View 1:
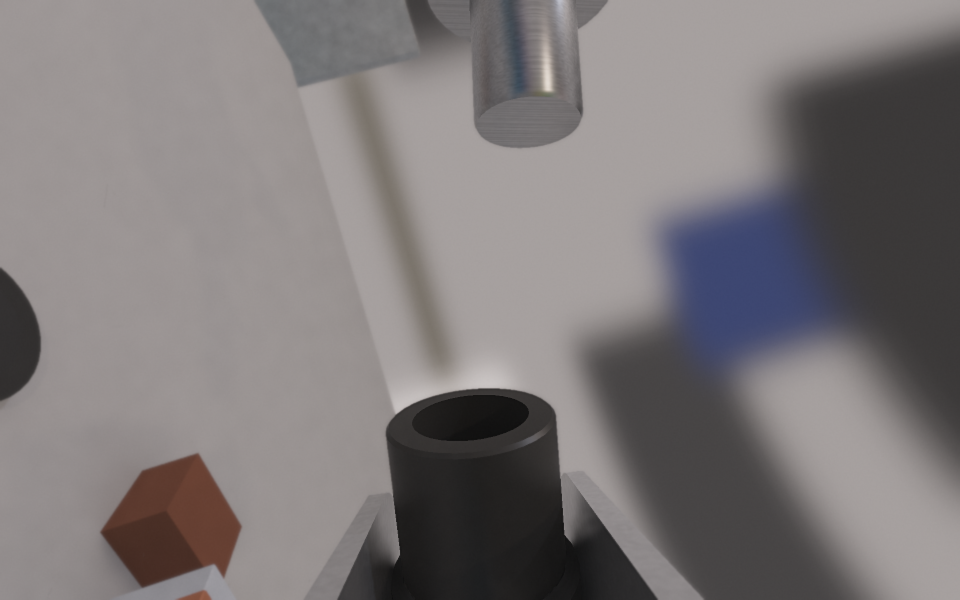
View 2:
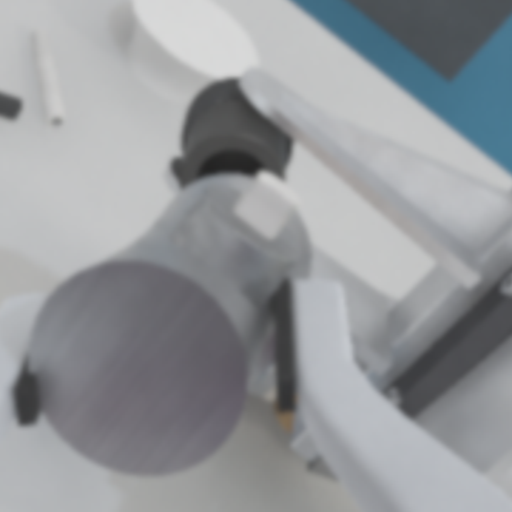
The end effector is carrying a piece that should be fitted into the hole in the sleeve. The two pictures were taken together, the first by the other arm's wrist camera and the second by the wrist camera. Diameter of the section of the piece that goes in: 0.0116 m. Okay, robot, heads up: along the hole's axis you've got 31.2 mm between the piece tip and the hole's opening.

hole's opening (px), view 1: [470, 415]
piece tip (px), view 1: [528, 125]
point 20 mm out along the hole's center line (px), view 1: [453, 238]
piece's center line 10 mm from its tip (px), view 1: [523, 38]
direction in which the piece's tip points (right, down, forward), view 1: [0.04, 0.99, -0.13]
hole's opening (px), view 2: [232, 183]
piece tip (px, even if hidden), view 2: [256, 224]
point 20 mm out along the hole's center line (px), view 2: [227, 235]
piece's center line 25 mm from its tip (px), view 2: [216, 272]
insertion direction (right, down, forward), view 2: [0.00, -0.42, 0.91]
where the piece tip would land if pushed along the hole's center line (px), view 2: [260, 144]
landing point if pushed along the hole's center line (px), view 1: [548, 404]
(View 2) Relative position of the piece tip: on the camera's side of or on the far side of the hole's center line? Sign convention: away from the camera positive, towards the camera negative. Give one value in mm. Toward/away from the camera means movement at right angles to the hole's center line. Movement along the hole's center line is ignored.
-8.0
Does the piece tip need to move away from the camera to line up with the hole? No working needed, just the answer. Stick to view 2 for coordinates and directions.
yes
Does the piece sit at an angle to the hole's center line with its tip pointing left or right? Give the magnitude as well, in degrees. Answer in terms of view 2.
11° right
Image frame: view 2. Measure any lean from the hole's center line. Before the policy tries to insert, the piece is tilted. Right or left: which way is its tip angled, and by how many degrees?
Right, 11 degrees
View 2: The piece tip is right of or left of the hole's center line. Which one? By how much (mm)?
4.4 mm right
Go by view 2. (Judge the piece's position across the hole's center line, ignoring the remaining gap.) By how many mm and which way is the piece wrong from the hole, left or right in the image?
4.4 mm right
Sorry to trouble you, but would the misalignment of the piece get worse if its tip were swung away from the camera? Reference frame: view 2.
Yes
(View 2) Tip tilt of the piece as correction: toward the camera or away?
As correction, the tip should be tilted 12° toward the camera.
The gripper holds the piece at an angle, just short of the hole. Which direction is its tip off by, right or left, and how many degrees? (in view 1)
Left, 2 degrees
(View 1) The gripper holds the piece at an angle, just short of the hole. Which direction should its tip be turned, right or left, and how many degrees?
Right, 2 degrees
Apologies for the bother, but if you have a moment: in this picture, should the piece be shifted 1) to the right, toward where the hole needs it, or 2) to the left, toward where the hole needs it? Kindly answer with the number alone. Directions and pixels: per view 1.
2
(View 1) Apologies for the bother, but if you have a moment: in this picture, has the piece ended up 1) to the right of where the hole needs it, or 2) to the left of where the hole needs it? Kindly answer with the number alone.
1
